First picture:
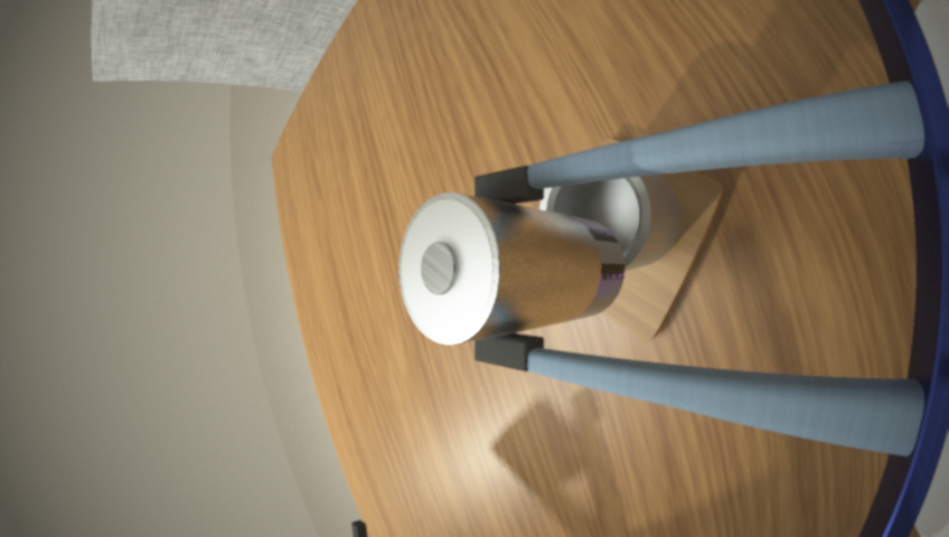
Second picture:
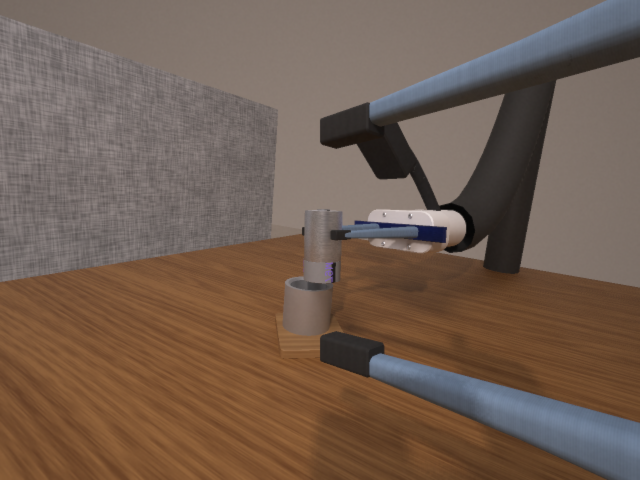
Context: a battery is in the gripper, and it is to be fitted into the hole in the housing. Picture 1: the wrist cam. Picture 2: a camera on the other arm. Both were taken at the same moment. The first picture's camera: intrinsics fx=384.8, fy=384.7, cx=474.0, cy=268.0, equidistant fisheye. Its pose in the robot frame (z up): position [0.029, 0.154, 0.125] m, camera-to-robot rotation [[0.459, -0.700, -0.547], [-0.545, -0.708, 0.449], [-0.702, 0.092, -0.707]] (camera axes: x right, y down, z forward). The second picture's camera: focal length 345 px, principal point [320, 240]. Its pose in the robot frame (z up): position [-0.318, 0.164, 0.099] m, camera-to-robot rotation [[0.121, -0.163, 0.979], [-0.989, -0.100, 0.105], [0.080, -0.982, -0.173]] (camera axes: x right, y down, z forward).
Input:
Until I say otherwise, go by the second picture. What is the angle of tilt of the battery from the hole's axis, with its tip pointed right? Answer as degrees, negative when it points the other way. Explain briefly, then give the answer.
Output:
Tip at [321, 279]
50 mm back along its center line: [323, 223]
If it were straight, that would be at [326, 223]
The difference has a component of 3.1 px left
At about 1.15 px/mm, that's 3.1 / 1.15 = 2.7 mm
Its back end leans asin(2.7 / 50) = 3° that way, so its tip points right
Answer: 3
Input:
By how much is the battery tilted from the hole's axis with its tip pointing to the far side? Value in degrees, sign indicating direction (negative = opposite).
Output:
-4
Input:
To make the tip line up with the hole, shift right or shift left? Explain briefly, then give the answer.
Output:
Tip at [321, 279], hole at [309, 283]
Gap along the axis ≈ 9.1 mm
Pushed straight in, it lands at [321, 289]
Its miss has a component of 12.2 px right
Scale that way ≈ 1.1 px/mm
Offset = 12.2 / 1.1 = 11.1 mm
Answer: Left
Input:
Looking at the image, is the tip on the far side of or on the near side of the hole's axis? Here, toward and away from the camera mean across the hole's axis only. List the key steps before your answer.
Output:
The second picture: tip at [321, 279], hole at [309, 283]
The first picture: tip at [580, 268], hole at [591, 214]
Let g be the gap along the axis, d the offset away from the second picture's camera, and s the offset to the right in the second picture
s ≈ 11.1 mm
In the second picture it looks 4.3 mm out along the axis: 0.95 g + 0.3 d - 0.01 s = 4.3
In the first picture it looks 18.3 mm across the axis (down is positive): -0.85 d + 0.53 s = 18.3
Solving: g = 9.3 mm, d = -14.6 mm
Answer: Near side
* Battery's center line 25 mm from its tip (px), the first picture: [538, 268]
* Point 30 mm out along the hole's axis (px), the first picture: [543, 212]
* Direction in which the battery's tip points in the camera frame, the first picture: [0.70, 0.00, 0.71]
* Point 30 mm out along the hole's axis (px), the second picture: [311, 252]
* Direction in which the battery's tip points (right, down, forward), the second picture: [-0.03, 0.99, 0.10]
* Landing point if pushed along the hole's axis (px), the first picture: [592, 266]
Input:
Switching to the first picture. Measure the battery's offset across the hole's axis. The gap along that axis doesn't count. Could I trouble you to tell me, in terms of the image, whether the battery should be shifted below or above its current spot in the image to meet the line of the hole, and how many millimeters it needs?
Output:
Above, 18.3 mm
